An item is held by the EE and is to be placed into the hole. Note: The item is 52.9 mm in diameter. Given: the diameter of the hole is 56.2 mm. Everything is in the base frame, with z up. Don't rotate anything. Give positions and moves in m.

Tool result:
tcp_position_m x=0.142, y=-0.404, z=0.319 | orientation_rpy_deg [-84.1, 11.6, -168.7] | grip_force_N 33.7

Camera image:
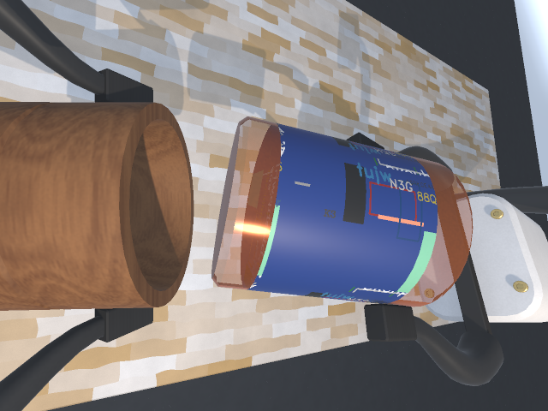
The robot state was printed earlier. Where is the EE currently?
x=0.142, y=-0.404, z=0.319
